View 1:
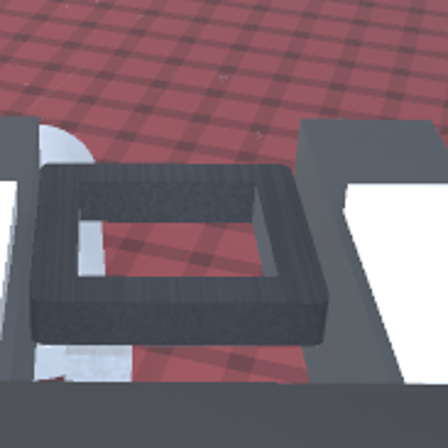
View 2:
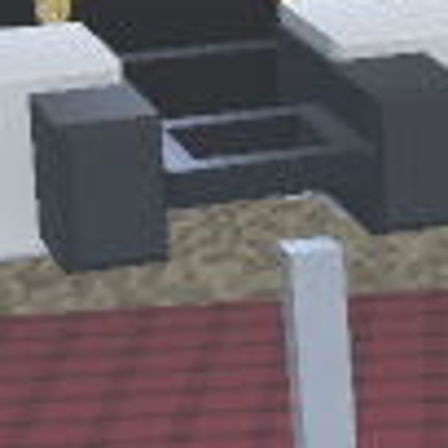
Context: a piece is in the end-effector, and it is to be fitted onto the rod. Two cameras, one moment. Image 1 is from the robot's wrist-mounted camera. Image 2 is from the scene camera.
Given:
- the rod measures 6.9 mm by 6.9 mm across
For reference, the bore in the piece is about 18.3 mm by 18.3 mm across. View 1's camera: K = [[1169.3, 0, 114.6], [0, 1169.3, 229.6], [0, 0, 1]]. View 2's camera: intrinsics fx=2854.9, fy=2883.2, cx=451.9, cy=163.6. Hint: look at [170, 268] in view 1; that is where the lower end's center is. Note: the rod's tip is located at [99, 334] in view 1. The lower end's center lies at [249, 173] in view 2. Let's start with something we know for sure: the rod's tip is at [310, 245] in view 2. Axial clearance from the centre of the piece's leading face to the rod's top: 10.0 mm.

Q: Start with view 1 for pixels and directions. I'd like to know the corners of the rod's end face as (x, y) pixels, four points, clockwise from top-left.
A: [68, 313], [132, 315], [132, 356], [65, 354]
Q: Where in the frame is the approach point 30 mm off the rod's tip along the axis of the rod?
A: [104, 76]
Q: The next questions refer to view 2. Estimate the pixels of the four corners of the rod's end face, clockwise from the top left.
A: [278, 242], [329, 236], [342, 247], [290, 253]
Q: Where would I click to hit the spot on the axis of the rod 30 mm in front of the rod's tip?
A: [293, 16]
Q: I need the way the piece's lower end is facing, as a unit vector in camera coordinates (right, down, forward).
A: [0.04, 0.97, 0.25]
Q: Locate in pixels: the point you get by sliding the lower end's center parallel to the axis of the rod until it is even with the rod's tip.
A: [255, 248]
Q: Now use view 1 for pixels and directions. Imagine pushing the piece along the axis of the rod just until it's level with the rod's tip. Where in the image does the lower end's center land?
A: [165, 347]
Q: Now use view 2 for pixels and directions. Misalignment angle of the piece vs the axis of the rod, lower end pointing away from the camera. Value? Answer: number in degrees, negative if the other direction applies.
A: 3
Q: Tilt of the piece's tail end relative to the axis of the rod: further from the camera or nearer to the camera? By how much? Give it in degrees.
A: 3 deg nearer
